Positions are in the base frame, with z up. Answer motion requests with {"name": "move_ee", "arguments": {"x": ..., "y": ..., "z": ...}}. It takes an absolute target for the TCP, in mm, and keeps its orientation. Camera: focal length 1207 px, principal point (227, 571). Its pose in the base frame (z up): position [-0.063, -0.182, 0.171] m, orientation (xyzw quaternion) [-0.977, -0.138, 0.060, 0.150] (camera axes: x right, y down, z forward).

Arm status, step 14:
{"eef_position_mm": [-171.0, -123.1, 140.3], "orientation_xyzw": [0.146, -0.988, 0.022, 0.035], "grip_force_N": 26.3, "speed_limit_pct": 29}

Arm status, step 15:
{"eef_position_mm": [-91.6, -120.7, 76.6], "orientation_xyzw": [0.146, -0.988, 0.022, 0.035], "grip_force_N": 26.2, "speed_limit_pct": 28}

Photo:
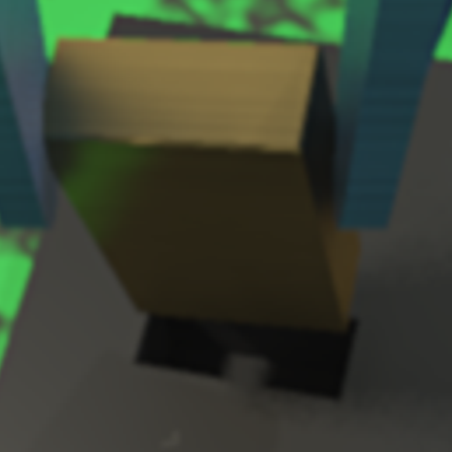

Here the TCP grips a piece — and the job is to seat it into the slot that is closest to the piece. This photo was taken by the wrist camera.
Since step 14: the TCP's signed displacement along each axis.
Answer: [79.4, 2.4, -63.7]
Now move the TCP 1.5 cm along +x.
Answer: {"name": "move_ee", "arguments": {"x": -76.6, "y": -120.7, "z": 76.6}}
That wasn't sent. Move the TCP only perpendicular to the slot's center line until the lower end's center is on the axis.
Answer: {"name": "move_ee", "arguments": {"x": -91.4, "y": -123.8, "z": 76.6}}
